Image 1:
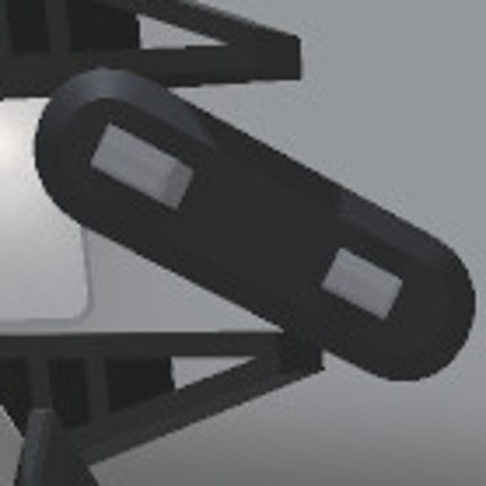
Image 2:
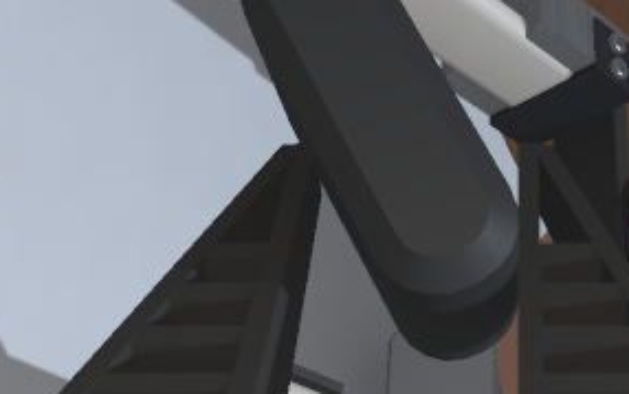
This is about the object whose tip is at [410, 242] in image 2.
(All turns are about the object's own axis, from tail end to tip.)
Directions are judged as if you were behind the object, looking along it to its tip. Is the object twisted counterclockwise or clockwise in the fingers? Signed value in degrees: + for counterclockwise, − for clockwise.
29

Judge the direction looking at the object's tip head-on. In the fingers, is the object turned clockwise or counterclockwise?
Clockwise

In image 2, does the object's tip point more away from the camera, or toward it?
Away

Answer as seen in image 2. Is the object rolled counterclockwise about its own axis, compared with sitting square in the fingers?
Yes
